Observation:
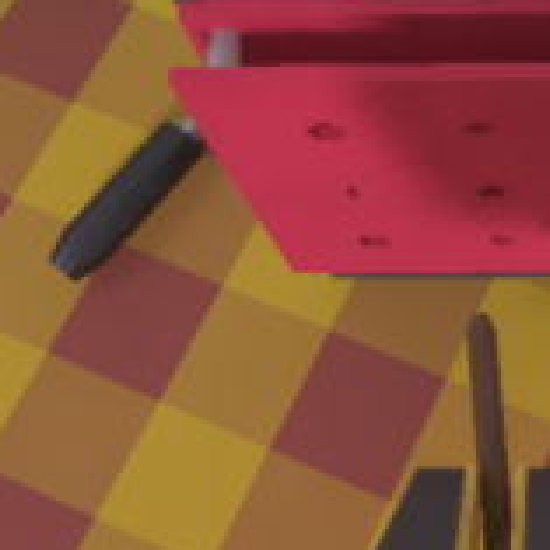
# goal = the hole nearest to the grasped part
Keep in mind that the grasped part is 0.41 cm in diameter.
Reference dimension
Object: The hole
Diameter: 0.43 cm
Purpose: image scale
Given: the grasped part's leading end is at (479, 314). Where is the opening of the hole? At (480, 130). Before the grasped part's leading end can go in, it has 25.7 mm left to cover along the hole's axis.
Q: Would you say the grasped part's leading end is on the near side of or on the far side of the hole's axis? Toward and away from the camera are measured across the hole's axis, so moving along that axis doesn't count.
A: far side
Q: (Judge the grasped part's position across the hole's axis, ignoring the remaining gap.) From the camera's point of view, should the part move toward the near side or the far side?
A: Toward the near side.
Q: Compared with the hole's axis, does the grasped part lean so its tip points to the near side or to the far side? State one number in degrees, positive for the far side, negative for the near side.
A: -7.3
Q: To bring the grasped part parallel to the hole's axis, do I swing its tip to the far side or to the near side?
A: far side
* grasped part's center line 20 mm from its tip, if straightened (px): (476, 462)
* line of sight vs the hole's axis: 64.5 deg
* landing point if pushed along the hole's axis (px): (483, 142)
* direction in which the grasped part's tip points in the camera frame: [-0.10, -0.96, 0.25]
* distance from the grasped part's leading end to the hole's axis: 4 mm
